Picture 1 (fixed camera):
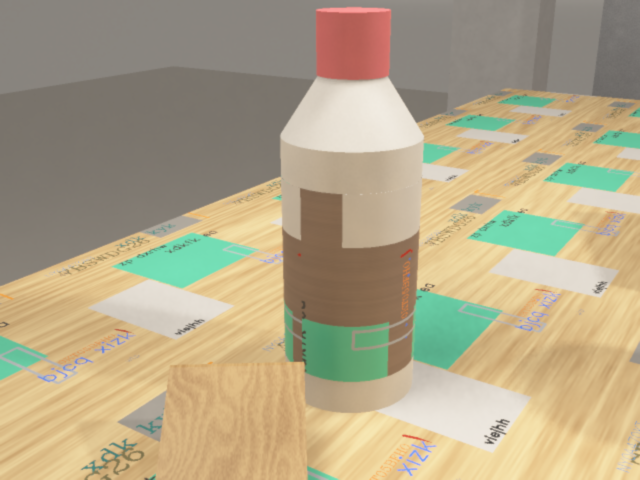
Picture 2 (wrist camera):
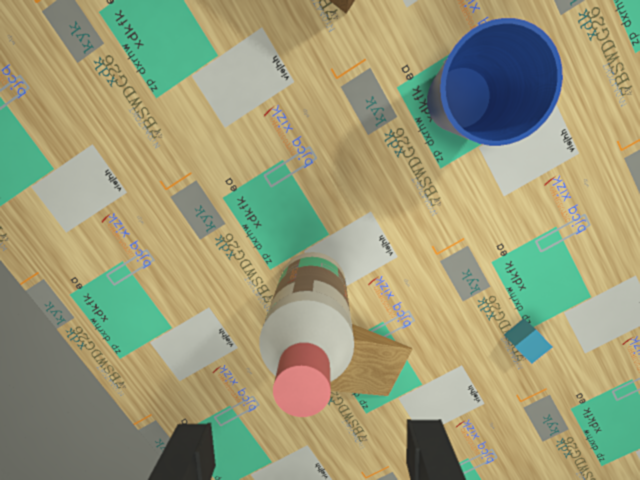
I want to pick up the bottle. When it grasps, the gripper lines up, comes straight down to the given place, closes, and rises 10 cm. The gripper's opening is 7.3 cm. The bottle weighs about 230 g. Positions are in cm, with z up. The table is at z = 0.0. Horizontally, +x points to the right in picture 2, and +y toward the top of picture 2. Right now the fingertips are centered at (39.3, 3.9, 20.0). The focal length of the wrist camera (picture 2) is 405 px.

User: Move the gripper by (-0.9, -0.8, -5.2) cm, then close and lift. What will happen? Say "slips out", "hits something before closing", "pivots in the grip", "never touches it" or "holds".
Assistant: holds

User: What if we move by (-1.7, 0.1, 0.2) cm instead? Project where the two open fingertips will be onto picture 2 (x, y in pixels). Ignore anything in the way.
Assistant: (167, 444) and (360, 441)

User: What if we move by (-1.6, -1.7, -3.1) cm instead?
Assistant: (200, 425) and (356, 422)

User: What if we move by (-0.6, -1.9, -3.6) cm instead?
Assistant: (223, 424) and (377, 421)

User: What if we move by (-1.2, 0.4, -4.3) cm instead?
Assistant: (212, 373) and (363, 370)
